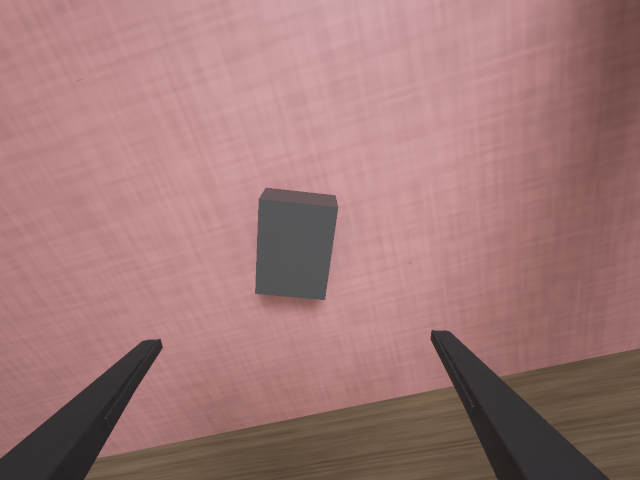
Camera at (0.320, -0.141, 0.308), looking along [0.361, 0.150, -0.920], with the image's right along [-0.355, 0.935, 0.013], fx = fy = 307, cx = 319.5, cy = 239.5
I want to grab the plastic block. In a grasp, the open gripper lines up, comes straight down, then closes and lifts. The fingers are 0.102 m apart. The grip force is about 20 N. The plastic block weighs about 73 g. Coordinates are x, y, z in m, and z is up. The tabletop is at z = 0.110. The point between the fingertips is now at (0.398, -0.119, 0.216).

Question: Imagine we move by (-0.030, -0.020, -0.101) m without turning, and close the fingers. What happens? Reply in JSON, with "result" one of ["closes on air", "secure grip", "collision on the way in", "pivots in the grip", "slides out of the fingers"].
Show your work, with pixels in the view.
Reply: Open fingertips: (210, 188) and (371, 183)
Their height above the table: 0.005 m
Way in: clear.
The fingers overlap it by 0.022 m from their tips.
They meet a corner or a slope.
That's too steep for friction to hold.
Answer: {"result": "slides out of the fingers"}
